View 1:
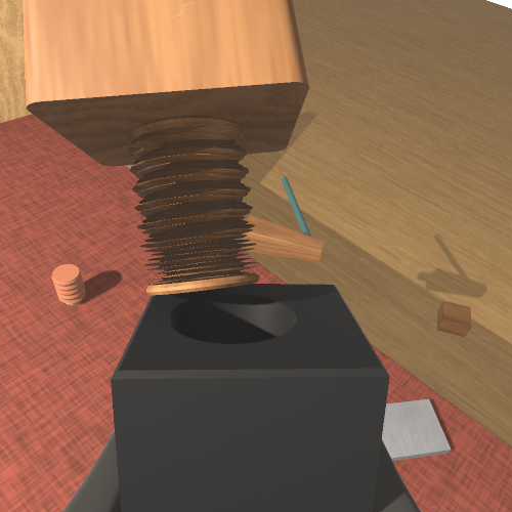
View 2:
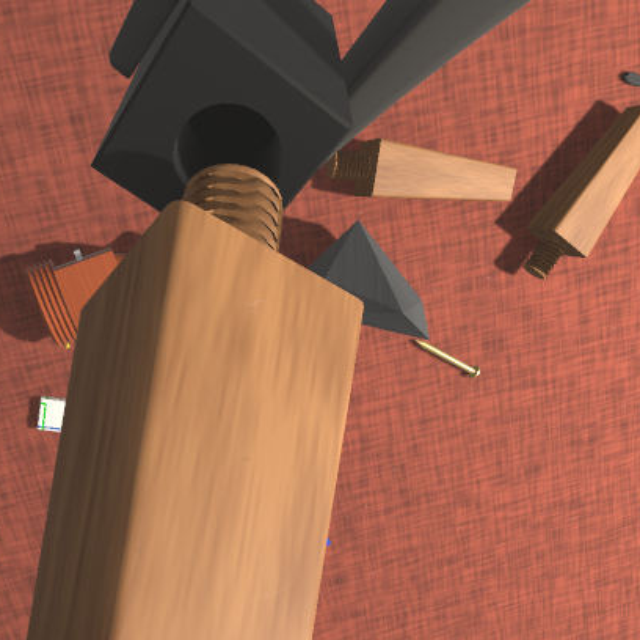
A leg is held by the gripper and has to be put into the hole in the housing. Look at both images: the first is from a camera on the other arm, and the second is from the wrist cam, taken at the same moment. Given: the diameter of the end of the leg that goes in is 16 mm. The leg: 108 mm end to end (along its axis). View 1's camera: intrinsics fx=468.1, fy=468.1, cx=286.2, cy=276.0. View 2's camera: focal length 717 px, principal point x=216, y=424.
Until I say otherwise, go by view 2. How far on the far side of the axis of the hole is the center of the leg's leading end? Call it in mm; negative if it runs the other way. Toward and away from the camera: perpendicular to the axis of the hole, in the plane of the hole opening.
5
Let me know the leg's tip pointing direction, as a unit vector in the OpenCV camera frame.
[0.13, -0.87, 0.48]
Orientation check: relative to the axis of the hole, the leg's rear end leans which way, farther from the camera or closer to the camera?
Farther
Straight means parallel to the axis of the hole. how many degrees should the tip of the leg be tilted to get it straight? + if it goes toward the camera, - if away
-19°
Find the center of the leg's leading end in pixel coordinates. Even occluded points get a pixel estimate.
x=233, y=201
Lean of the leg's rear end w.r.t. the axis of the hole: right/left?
Left
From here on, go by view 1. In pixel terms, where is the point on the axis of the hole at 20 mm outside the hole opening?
x=235, y=160
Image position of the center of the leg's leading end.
x=204, y=288
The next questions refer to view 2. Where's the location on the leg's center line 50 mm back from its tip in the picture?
x=185, y=497
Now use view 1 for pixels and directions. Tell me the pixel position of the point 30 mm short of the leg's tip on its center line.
x=178, y=69
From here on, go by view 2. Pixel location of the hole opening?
x=227, y=160
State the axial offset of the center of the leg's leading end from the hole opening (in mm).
2 mm
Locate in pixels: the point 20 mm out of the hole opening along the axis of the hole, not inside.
x=219, y=221
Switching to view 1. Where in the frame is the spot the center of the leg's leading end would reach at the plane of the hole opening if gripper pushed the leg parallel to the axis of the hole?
x=204, y=304
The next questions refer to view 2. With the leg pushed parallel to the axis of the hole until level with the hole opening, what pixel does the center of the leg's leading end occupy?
x=233, y=194
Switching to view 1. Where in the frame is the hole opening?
x=233, y=315
